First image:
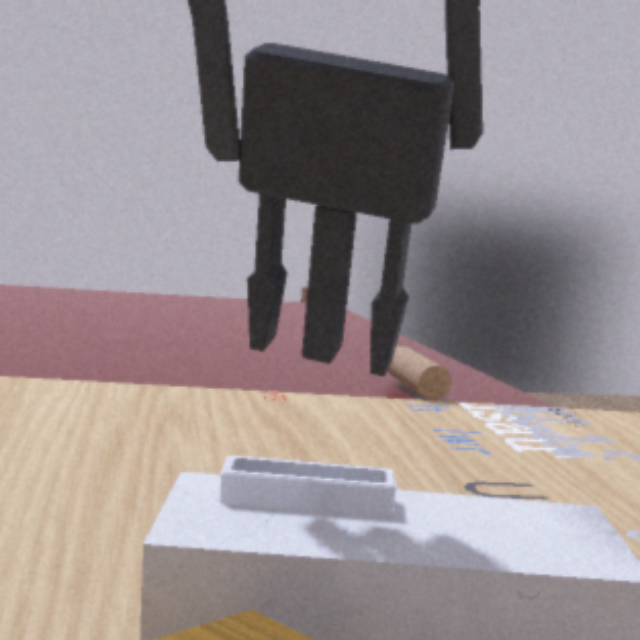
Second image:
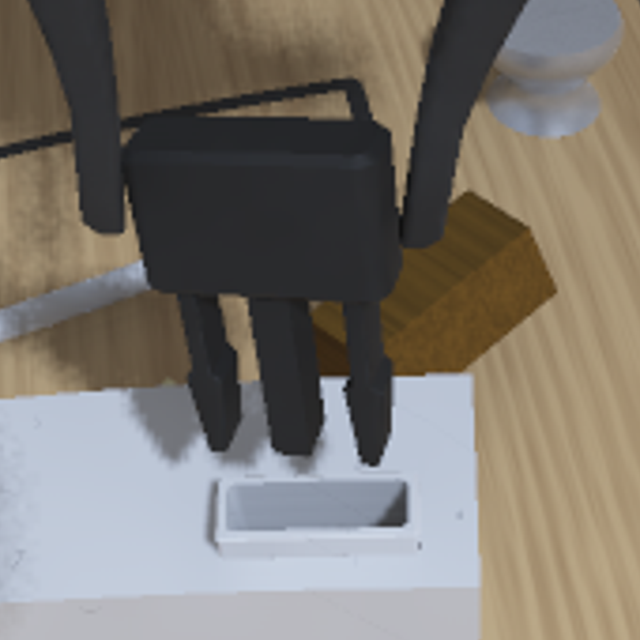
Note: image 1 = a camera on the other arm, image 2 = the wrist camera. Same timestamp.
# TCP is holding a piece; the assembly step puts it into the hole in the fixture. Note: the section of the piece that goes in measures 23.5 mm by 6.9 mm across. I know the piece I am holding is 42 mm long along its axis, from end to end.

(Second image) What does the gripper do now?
Tilt the piece's tail end 15° toward the viewer, pivoting on its tip. Twist it 12° anticlockwise, as seen from its tail end. Move the piece 0.6 mm to the right and 1.9 mm away from the viewer. Then slide it straight in.
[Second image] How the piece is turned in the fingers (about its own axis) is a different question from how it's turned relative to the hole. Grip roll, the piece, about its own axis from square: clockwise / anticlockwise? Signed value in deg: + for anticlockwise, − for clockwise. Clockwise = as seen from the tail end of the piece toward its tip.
-15
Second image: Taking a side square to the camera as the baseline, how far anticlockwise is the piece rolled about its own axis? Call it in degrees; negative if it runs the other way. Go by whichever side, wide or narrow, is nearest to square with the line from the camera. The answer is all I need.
-20
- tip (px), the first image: [322, 353]
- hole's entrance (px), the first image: [310, 470]
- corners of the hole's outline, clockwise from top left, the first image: [234, 457], [386, 470], [388, 483], [229, 470]
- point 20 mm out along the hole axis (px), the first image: [320, 343]
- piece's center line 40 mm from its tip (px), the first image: [349, 81]
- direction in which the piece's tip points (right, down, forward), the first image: [-0.14, 0.84, 0.52]
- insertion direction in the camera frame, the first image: [-0.11, 0.96, 0.28]
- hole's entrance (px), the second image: [316, 504]
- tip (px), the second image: [299, 439]
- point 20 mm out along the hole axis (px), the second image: [301, 417]
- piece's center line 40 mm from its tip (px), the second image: [255, 154]
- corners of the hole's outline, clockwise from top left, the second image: [227, 484], [408, 478], [409, 527], [224, 532]
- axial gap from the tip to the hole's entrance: 18.1 mm
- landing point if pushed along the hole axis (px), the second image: [314, 517]
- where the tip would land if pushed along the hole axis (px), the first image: [312, 467]
